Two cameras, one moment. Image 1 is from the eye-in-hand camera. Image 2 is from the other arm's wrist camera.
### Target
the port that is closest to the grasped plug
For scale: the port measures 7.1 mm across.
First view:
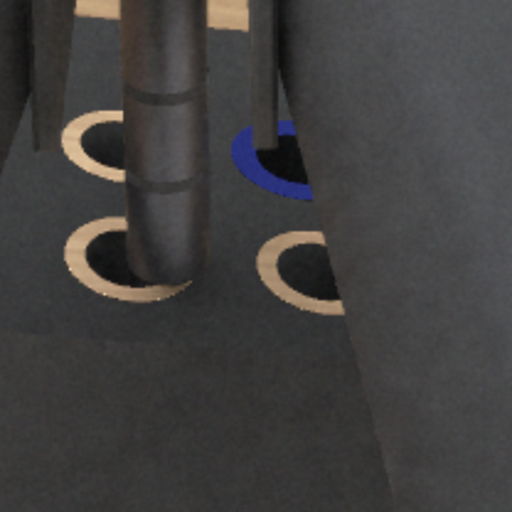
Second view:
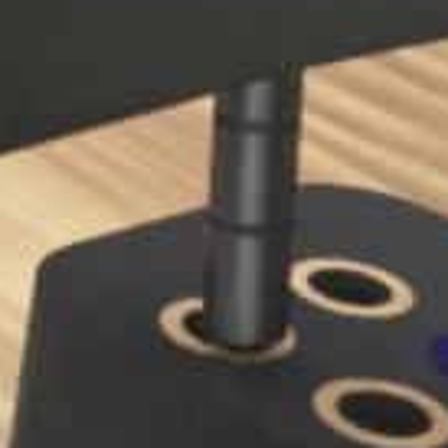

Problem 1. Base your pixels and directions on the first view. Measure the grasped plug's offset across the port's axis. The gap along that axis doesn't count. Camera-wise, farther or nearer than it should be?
Nearer
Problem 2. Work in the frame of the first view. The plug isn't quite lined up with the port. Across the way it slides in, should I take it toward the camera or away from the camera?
away
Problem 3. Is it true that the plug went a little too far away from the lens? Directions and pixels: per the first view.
No
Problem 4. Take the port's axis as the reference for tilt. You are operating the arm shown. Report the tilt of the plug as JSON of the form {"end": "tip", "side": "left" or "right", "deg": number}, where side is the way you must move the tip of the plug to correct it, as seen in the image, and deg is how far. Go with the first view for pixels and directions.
{"end": "tip", "side": "left", "deg": 9.5}
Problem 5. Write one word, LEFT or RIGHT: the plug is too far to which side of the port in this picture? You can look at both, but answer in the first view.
RIGHT
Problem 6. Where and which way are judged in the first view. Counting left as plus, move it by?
3.1 mm
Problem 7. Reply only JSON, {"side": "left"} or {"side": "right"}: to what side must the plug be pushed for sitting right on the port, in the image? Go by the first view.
{"side": "left"}
